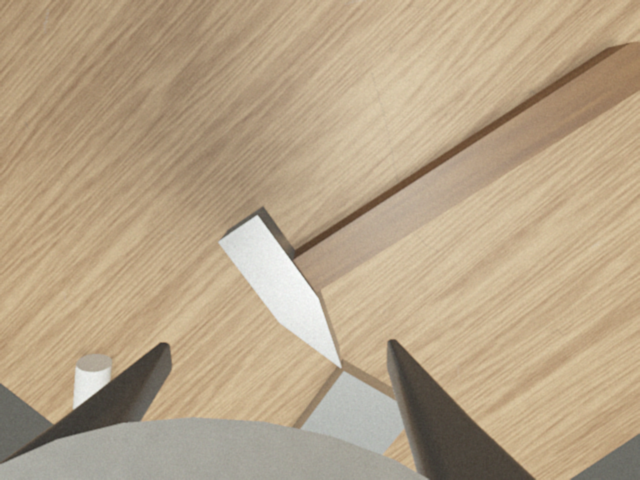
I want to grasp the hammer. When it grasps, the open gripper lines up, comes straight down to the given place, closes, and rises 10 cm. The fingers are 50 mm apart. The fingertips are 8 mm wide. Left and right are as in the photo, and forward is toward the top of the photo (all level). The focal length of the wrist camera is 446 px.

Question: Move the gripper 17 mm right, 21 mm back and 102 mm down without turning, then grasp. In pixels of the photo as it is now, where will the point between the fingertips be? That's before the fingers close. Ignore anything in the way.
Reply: [336, 280]

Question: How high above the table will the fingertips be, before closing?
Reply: 11 mm

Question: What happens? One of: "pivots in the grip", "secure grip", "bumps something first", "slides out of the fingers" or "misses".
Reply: bumps something first

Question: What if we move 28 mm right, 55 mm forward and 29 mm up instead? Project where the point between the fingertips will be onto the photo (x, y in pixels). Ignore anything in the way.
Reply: [459, 105]

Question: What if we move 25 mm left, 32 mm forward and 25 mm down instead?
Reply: [191, 199]
